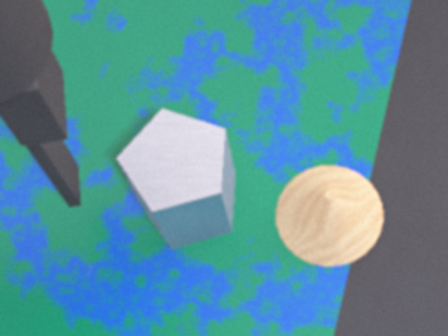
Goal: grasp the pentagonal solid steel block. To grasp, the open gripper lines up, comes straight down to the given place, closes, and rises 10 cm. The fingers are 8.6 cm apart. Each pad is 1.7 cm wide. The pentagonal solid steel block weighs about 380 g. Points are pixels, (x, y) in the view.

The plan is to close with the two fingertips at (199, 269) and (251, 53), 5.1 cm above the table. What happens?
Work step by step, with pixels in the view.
Way in: clear.
Between the pads: nothing. They close 0.8 cm short of it.
Answer: The fingers miss it, and close on air.
